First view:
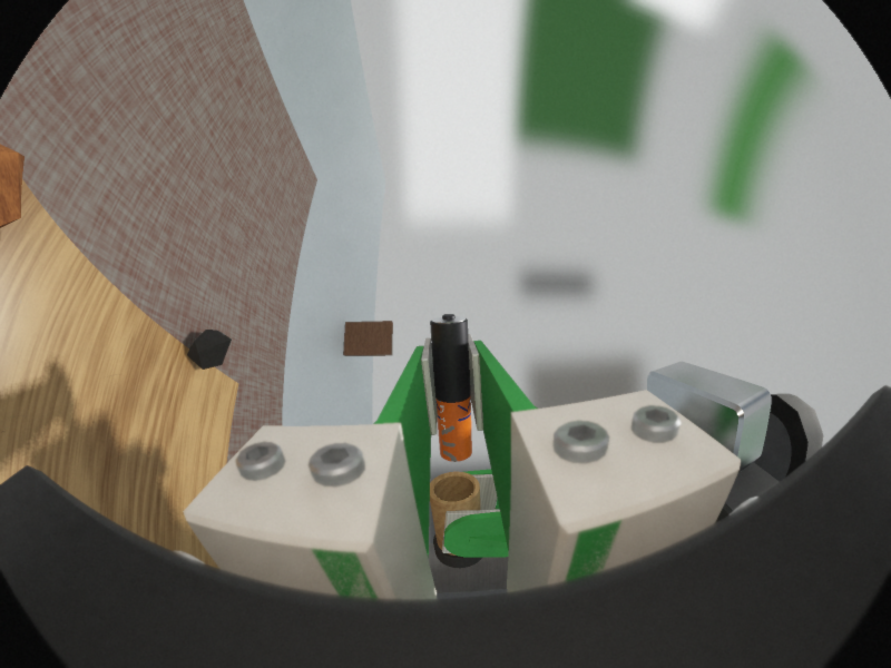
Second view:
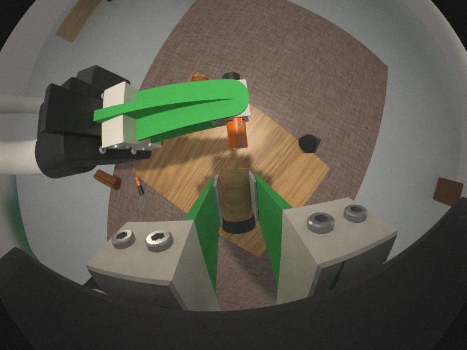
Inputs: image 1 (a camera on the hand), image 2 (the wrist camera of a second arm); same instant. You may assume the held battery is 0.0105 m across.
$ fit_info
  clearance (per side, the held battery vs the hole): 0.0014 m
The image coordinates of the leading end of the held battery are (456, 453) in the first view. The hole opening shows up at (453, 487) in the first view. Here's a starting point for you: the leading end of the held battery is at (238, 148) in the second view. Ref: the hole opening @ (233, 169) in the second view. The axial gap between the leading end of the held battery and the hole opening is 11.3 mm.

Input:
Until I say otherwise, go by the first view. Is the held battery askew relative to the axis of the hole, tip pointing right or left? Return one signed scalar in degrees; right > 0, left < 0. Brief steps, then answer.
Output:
Tip at (456, 453)
30 mm back along its center line: (451, 367)
If it were straight, that would be at (448, 367)
The difference has a component of 3.3 px right
At about 3.47 px/mm, that's 3.3 / 3.47 = 1.0 mm
Its tail end leans asin(1.0 / 30) = 2° that way, so its tip points left
Answer: -2
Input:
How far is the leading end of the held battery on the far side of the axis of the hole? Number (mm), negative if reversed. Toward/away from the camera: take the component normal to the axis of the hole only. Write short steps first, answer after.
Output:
The first view: tip at (456, 453), hole at (453, 487)
The second view: tip at (238, 148), hole at (233, 169)
Let g be the gap along the axis, d the offset away from the first view's camera, and s the offset to the right in the first view
s ≈ 1.8 mm
In the first view it looks 11.1 mm out along the axis: 0.75 g + 0.66 d - 0.01 s = 11.1
In the second view it looks 3.9 mm across the axis (right is positive): 1.0 d - 0.02 s = 3.9
Solving: g = 11.4 mm, d = 3.9 mm
Answer: 3.9
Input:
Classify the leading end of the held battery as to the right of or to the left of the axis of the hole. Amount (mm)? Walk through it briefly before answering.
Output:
Tip at (456, 453), hole at (453, 487)
Gap along the axis ≈ 11.3 mm
Pushed straight in, it lands at (458, 479)
Its miss has a component of 5.4 px right
Scale that way ≈ 2.97 px/mm
Offset = 5.4 / 2.97 = 1.8 mm
Answer: right, 1.8 mm
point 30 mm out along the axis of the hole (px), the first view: (445, 408)
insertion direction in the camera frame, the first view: [0.09, 0.97, 0.22]
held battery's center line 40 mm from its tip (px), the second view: (231, 81)
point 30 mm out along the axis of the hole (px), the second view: (228, 117)
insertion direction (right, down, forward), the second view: [0.10, 0.99, 0.09]
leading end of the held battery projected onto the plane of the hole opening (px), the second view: (240, 168)
